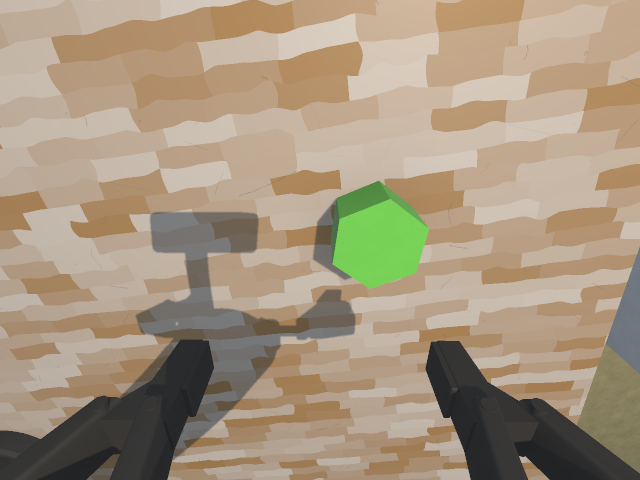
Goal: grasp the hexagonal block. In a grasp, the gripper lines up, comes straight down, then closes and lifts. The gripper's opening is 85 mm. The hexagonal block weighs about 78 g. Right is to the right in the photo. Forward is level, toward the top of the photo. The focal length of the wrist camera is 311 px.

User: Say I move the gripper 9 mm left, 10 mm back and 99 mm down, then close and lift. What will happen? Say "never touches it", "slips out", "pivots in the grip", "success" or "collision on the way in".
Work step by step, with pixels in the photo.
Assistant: Open fingertips: (246, 255) and (368, 255)
Their height above the table: 11 mm
Way in: a finger hits the hexagonal block at (374, 285).
Answer: collision on the way in

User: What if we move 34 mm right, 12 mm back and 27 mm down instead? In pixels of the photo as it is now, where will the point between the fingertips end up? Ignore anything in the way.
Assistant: (389, 330)

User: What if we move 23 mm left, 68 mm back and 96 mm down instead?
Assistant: (290, 323)

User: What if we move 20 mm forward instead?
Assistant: (319, 313)

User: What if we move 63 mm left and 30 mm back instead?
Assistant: (174, 403)

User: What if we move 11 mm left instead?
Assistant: (292, 354)

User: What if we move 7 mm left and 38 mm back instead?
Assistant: (303, 417)

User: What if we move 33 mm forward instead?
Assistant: (319, 283)

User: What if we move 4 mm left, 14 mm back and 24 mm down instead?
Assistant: (311, 337)
